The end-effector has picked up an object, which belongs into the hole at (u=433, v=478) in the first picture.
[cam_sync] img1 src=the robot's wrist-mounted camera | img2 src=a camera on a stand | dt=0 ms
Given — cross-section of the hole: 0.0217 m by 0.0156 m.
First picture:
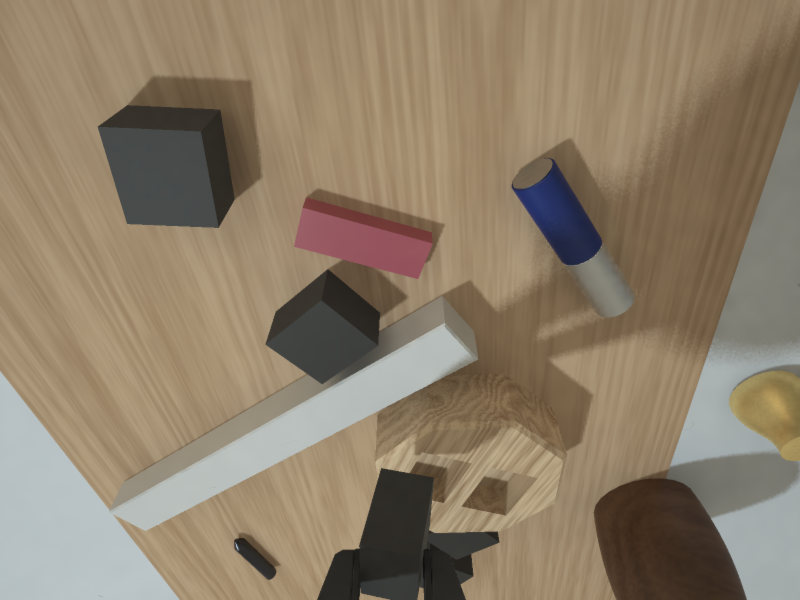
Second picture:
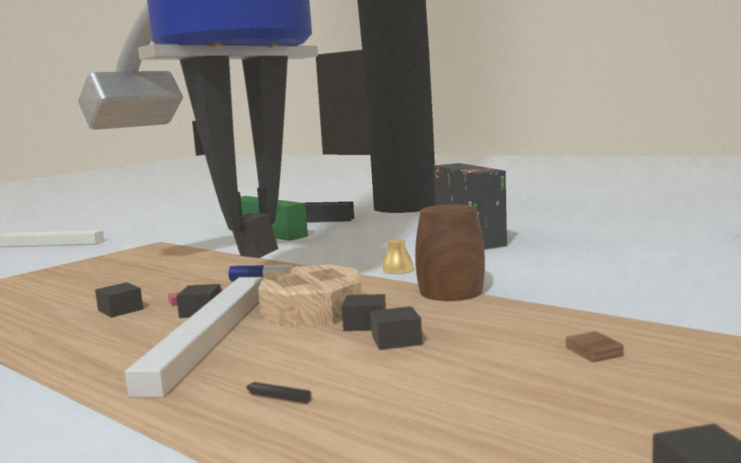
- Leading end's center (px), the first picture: (406, 497)
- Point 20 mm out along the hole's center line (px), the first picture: (436, 544)
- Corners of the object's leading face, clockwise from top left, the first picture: (381, 468), (434, 477), (429, 525), (380, 516)
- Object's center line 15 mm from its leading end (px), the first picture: (394, 551)
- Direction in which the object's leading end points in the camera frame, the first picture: [0.19, -0.52, 0.83]
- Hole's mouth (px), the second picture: (290, 280)
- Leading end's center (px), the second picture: (259, 252)
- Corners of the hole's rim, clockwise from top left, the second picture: (271, 279), (297, 274), (310, 283), (283, 287)
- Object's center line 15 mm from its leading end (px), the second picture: (251, 227)
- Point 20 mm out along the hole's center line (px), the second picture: (287, 245)
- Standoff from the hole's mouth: 16.0 mm
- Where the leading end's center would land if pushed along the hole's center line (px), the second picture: (262, 280)
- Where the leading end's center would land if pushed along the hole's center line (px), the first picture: (406, 446)

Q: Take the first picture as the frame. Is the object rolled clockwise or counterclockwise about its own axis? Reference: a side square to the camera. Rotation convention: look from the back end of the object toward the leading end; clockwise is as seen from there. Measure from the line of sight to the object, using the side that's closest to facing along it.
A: Counterclockwise

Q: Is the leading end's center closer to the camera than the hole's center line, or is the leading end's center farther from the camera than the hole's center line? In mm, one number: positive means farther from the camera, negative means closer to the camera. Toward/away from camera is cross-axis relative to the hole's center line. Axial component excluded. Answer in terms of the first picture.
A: -15.8

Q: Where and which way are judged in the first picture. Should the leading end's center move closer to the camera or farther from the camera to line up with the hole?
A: Farther

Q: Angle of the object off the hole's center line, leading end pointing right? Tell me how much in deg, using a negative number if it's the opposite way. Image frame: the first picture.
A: 11

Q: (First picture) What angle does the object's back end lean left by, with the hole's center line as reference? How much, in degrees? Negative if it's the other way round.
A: 11

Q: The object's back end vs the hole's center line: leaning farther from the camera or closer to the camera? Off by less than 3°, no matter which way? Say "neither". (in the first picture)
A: Closer

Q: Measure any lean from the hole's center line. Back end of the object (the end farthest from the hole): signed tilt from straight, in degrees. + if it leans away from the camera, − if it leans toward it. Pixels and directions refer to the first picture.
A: -5°

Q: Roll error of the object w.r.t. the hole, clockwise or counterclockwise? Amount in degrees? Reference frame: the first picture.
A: 18° counterclockwise

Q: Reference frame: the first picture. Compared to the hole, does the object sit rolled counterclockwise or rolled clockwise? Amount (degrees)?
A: 18° counterclockwise

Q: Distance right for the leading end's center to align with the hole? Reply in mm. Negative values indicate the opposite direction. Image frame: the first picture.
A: 7.7

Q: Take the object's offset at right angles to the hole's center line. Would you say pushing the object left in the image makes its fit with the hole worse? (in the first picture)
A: Yes

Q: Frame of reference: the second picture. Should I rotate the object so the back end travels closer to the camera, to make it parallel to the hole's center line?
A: No
